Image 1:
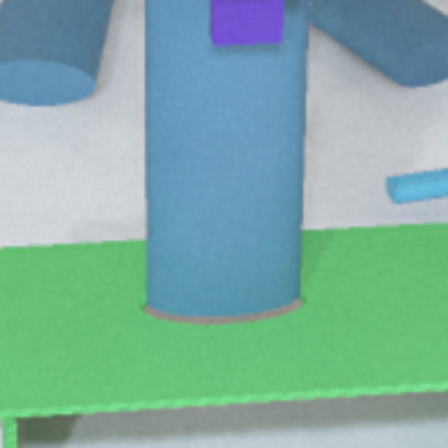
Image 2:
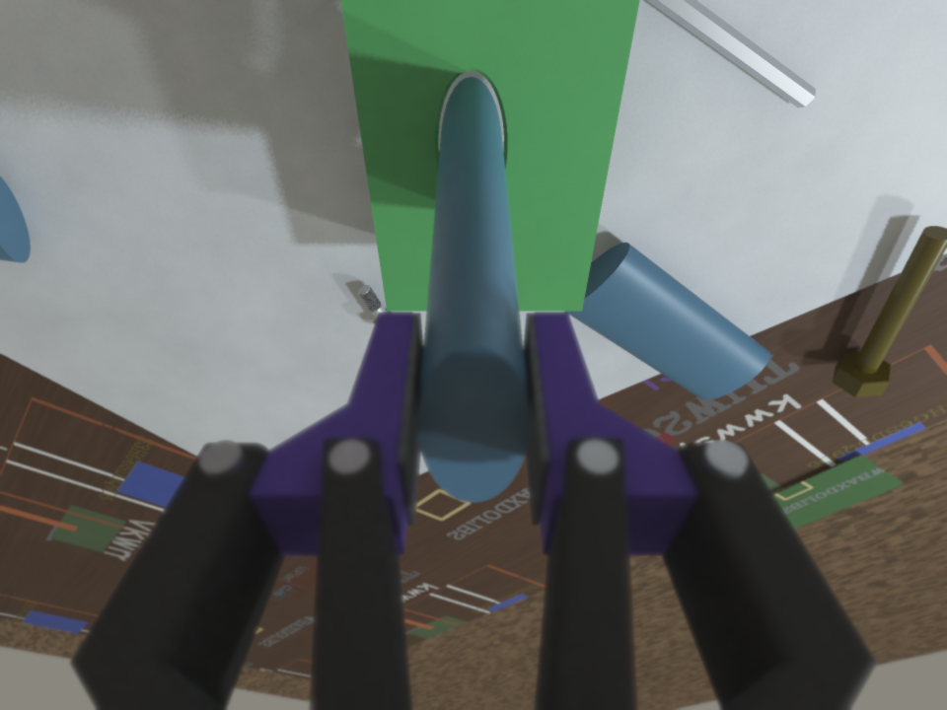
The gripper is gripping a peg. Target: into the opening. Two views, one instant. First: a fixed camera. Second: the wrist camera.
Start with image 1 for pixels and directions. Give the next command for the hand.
It's lined up and straight, so slide it straight in.

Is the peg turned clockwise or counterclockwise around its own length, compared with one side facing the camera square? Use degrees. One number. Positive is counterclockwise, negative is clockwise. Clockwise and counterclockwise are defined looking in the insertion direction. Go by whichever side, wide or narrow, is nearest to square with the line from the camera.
8
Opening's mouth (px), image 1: [223, 300]
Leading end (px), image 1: [223, 296]
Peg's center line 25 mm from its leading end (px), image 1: [224, 212]
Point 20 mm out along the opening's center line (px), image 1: [224, 233]
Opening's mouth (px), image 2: [471, 150]
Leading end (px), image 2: [471, 152]
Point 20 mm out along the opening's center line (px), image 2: [471, 186]
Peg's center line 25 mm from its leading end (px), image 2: [471, 198]
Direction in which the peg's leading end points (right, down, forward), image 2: [-0.01, -0.71, 0.70]
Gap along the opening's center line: 1 mm
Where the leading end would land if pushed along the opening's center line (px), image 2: [471, 150]
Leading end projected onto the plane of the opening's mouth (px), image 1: [223, 300]
